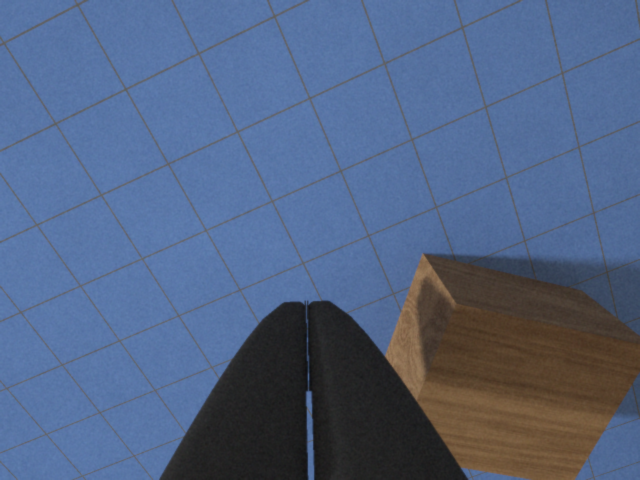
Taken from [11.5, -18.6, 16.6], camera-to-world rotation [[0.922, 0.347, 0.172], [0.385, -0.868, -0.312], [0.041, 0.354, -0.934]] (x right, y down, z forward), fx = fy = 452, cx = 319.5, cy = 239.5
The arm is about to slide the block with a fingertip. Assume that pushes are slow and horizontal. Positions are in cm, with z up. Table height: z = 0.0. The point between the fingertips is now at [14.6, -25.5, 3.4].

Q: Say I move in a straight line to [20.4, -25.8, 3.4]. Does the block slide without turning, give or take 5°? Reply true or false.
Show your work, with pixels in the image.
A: The push goes from [306, 312] to [456, 370].
In the image, it goes mostly right.
The center of mass is at [494, 366]. Projected to the push's height, it's at [509, 389].
The push's line passes through the center of mass.
Pushing right, through the center of mass, slides it with almost no turn.
Answer: true

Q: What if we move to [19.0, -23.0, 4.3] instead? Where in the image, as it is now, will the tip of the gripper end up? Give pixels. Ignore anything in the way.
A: [469, 306]

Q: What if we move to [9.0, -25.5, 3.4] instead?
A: [141, 255]

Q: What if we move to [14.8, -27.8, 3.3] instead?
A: [290, 365]

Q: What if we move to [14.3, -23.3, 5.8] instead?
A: [329, 283]

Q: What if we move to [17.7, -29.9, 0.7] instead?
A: [336, 386]
